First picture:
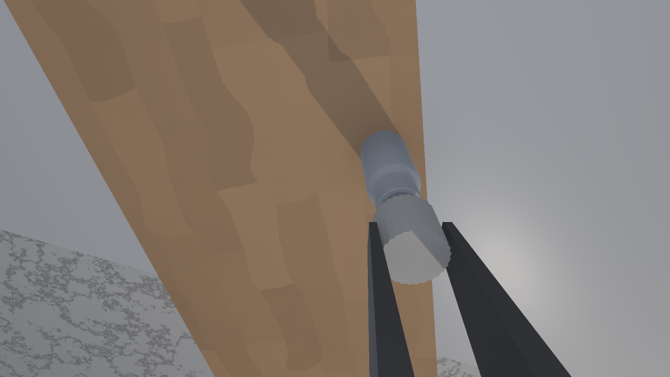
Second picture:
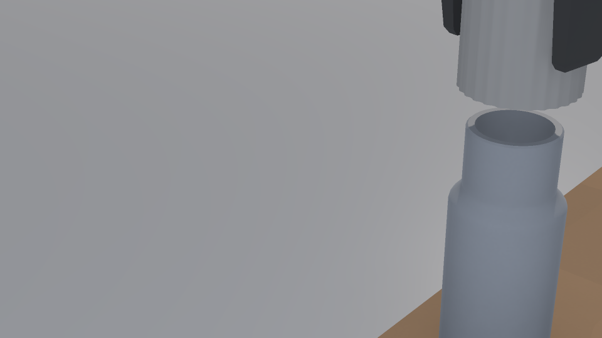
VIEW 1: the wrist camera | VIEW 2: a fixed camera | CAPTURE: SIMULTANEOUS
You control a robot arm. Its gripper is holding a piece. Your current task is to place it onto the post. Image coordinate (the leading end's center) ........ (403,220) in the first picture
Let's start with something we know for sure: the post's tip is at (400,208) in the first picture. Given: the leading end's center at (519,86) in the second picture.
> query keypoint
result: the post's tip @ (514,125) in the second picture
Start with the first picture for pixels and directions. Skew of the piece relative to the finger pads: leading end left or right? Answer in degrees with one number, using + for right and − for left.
0

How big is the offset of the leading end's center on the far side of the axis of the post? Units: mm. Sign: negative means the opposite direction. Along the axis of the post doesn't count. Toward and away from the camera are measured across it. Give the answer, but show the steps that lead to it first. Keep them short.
The first picture: leading end at (403,220), post at (400,208)
The second picture: leading end at (519,86), post at (514,125)
Let g be the gap along the axis, d the offset away from the first picture's camera, and s the offset to the right in the first picture
s ≈ 0.0 mm
In the first picture it looks 5.6 mm out along the axis: 0.57 g + 0.82 d = 5.6
In the second picture it looks 8.8 mm out along the axis: 0.91 g + 0.39 d + 0.14 s = 8.8
Solving: g = 9.6 mm, d = 0.2 mm
Answer: 0.2

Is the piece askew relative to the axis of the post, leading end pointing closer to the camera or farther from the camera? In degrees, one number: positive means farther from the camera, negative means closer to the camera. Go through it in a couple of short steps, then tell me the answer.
If it were straight, the piece would be seen about 37° from end-on
It's seen about 37° from end-on
Its tail end leans 37 - 37 = 0°
Answer: 0
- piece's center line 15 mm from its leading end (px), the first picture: (410,242)
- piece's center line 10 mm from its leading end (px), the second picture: (523,43)
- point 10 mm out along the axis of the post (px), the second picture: (518,84)
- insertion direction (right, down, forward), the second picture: [0.01, 0.89, 0.46]
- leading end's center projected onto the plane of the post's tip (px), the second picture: (515,125)
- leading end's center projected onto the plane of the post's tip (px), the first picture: (400,208)

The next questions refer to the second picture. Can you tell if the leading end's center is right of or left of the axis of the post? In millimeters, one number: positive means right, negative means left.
0.1
